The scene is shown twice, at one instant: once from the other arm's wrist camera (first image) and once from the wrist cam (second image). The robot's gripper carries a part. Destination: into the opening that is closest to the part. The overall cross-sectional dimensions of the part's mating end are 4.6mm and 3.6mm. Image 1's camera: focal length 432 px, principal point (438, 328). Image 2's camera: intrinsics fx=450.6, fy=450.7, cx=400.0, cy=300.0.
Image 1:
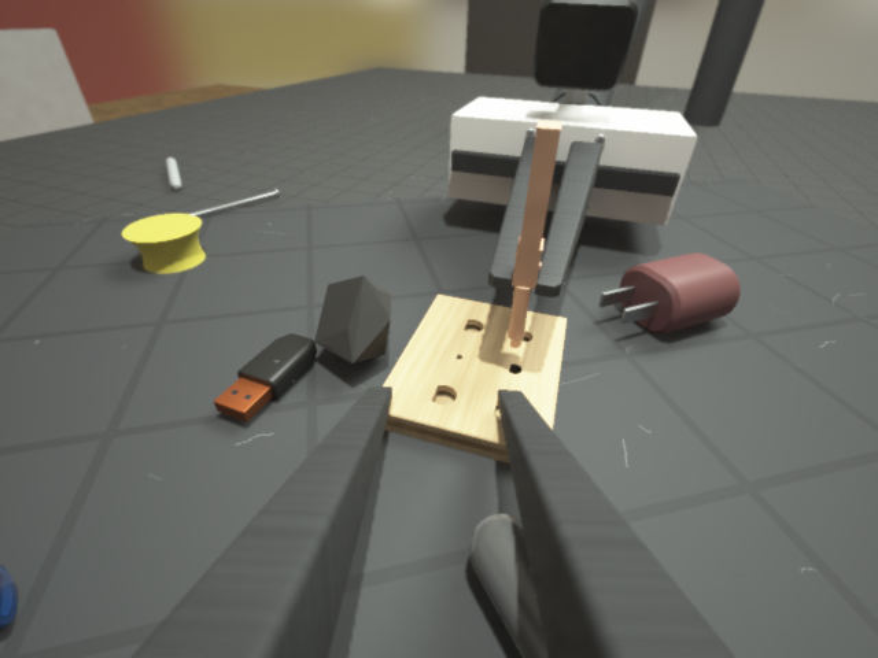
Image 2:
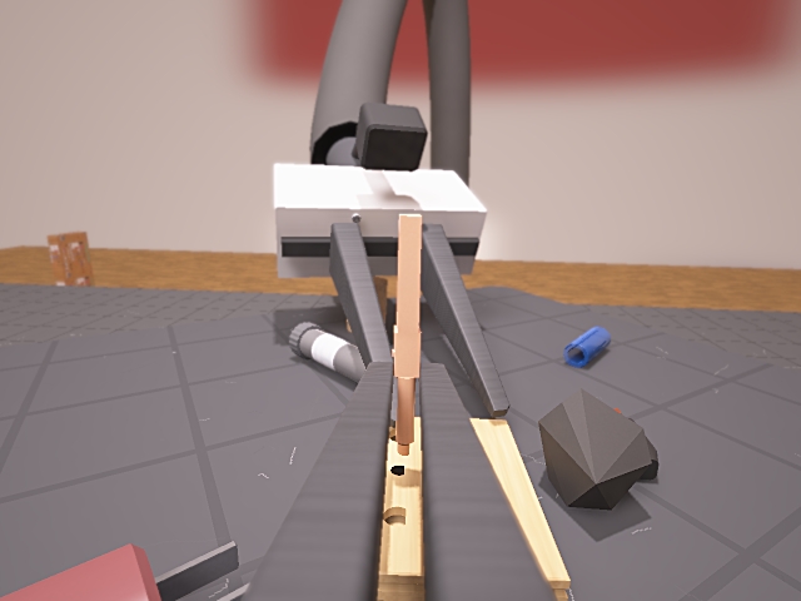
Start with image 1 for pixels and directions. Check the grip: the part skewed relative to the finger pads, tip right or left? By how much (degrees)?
0 degrees
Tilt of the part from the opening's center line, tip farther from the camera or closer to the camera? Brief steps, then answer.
If it were straight, the part would be seen about 53° from end-on
It's seen about 50° from end-on
Its upper end leans 53 - 50 = 3° closer to the camera, so its tip points farther from the camera
Answer: Farther
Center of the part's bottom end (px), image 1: (514, 344)
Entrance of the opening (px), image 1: (514, 368)
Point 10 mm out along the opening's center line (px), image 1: (518, 346)
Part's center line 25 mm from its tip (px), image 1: (524, 281)
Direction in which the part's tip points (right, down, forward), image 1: [-0.01, 0.78, 0.62]
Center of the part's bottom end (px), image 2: (404, 451)
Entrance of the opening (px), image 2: (399, 470)
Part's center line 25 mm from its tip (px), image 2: (406, 372)
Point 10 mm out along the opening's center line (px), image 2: (399, 441)
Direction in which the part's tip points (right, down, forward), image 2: [-0.02, 0.98, 0.22]
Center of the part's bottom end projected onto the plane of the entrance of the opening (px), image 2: (404, 476)
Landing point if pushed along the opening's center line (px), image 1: (511, 362)
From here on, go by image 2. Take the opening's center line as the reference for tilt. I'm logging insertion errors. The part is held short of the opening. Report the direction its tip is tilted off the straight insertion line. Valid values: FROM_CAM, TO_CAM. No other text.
TO_CAM
